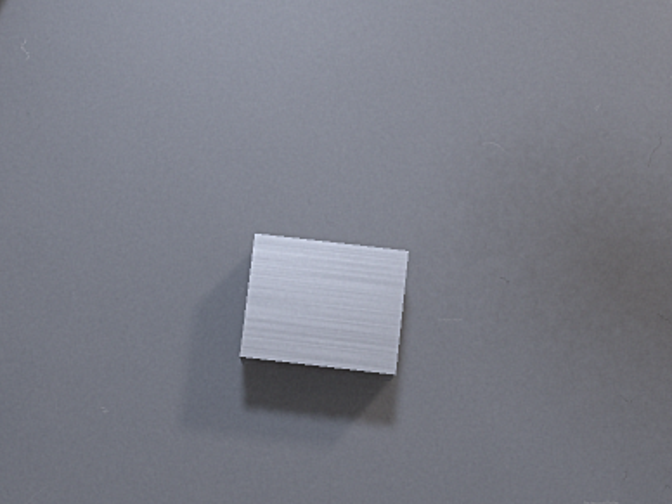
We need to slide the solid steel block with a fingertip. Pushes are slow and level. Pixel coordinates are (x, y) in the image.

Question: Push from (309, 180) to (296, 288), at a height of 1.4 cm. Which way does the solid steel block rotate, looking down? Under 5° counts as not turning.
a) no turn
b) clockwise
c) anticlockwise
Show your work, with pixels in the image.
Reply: In the image, it goes mostly down.
The center of mass is at (323, 308).
The push's line passes left of the center of mass.
Pushing down, left of the center of mass, turns it counterclockwise.
Answer: c
